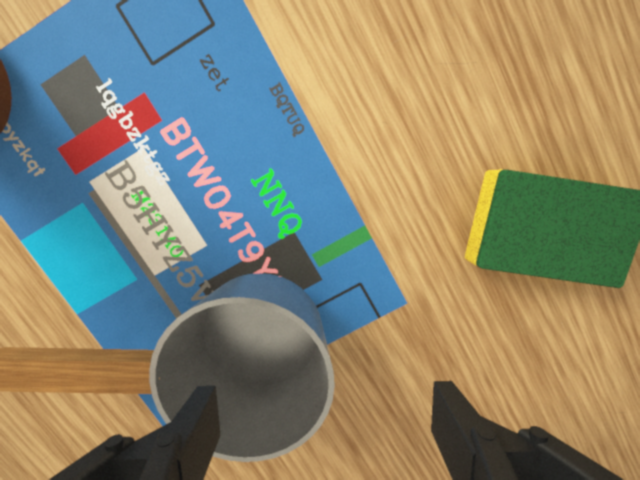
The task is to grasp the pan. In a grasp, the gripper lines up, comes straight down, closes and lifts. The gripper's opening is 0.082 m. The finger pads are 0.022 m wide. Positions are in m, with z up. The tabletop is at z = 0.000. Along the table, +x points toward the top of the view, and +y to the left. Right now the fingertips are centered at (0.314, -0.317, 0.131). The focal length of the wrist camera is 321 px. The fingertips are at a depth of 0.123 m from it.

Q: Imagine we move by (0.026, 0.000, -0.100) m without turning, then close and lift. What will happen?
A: A finger hits the pan on the way in.

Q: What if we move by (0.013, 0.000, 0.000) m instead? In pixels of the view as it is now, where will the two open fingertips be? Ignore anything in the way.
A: (216, 381) and (434, 377)

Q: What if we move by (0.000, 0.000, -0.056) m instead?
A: (249, 338) and (397, 335)

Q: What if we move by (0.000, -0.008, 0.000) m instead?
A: (239, 411) and (453, 407)

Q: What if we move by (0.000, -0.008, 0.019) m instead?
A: (224, 454) and (476, 449)

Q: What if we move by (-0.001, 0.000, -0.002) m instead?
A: (219, 410) and (430, 406)

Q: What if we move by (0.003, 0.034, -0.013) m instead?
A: (147, 383) and (342, 379)

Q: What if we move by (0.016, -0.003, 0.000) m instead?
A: (223, 373) and (443, 368)

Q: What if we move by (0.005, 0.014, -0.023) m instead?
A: (202, 364) and (383, 360)
